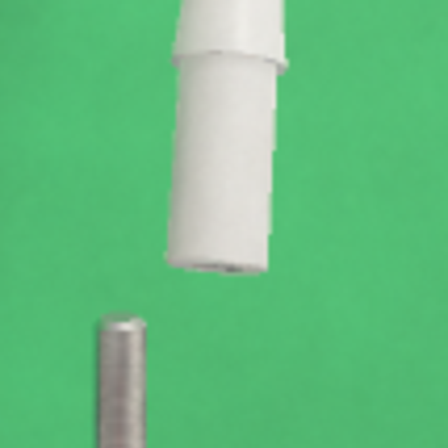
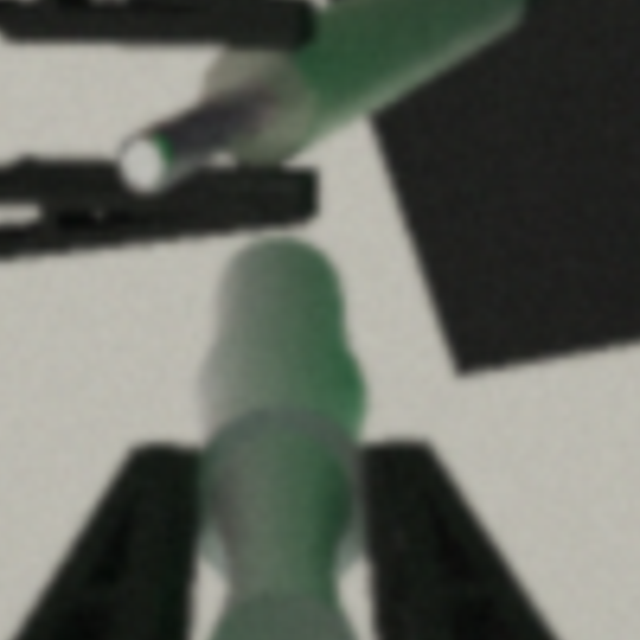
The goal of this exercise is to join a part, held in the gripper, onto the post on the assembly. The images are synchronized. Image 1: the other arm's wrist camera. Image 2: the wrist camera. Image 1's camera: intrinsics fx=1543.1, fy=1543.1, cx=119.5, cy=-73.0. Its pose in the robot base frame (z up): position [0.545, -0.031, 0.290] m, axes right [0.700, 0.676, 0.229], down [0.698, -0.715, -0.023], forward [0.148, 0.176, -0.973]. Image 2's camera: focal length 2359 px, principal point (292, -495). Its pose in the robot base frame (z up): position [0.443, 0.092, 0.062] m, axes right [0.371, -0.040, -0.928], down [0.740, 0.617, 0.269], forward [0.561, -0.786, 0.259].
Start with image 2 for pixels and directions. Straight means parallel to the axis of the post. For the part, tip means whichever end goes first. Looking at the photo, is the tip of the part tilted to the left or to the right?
To the left.
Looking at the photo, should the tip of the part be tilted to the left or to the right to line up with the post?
To the right.
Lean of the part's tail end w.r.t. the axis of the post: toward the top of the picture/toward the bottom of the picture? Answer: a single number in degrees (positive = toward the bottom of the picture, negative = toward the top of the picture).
4
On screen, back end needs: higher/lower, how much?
Higher, 4°
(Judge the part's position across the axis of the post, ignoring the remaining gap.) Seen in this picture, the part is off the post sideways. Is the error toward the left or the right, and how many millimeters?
Toward the right, 13.2 mm
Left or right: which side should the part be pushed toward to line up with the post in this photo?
left
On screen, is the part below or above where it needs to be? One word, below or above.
below
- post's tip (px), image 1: (119, 316)
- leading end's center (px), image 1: (216, 267)
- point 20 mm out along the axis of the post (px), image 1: (119, 113)
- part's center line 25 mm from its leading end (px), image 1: (229, 40)
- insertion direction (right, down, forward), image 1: [0.00, 1.00, 0.01]
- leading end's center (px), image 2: (279, 299)
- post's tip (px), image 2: (142, 163)
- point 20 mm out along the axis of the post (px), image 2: (45, 212)
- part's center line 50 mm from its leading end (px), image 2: (282, 570)
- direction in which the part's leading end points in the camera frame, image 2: [-0.01, 0.00, 1.00]
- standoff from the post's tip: 1.8 mm
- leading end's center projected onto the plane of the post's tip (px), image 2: (286, 294)
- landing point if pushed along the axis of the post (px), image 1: (216, 284)
